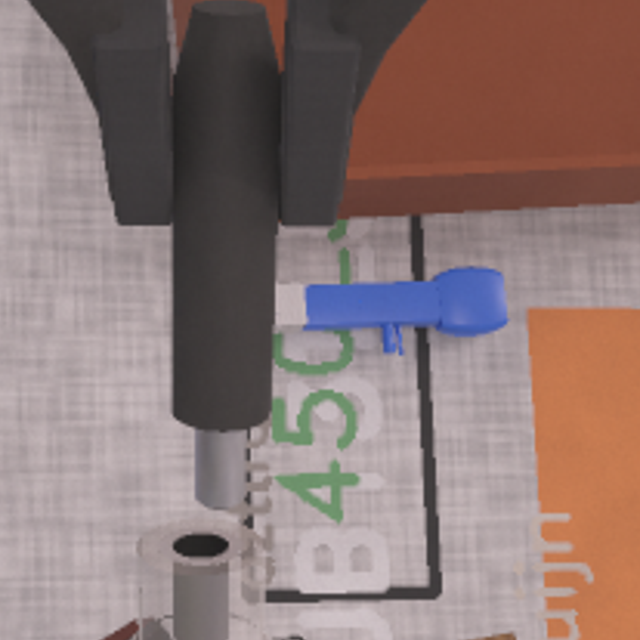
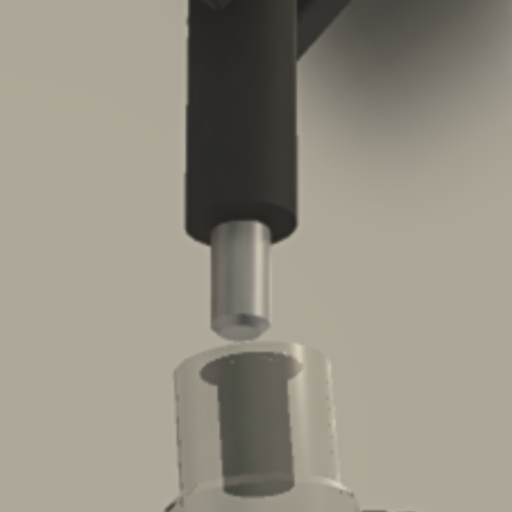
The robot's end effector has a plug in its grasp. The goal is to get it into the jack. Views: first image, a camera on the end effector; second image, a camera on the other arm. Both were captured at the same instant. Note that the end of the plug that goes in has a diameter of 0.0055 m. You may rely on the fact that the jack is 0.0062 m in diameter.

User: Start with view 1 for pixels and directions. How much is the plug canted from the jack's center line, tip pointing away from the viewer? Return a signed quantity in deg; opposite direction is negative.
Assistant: 3.6
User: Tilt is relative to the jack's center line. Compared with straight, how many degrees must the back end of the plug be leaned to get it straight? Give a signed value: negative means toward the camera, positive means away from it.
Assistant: +3.6°
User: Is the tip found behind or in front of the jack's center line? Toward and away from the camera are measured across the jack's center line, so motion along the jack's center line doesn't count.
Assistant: behind
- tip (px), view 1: (219, 501)
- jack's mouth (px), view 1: (200, 545)
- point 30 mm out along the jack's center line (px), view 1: (199, 280)
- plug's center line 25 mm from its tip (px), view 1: (223, 285)
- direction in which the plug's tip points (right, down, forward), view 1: [-0.03, 0.89, 0.45]
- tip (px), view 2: (240, 333)
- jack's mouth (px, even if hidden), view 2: (251, 370)
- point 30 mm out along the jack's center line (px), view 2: (231, 79)
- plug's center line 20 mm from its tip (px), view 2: (241, 140)
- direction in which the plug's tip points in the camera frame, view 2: [-0.06, 0.96, -0.28]
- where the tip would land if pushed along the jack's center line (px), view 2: (243, 380)
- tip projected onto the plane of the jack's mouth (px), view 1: (219, 540)
